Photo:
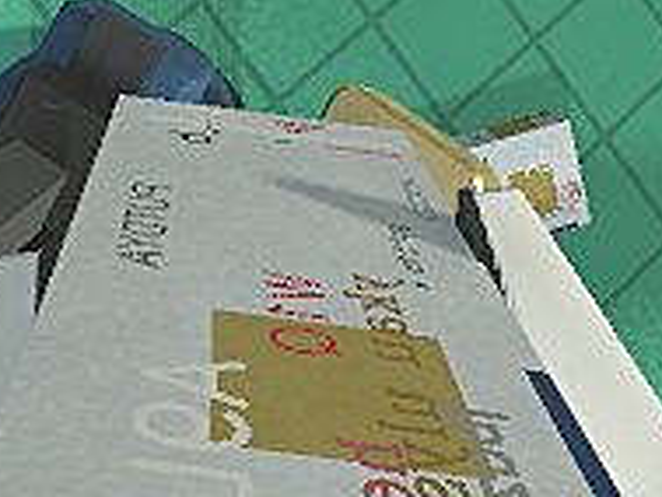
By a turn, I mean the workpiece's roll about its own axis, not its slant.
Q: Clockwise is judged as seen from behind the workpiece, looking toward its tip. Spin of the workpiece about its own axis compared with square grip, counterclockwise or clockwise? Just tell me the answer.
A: clockwise
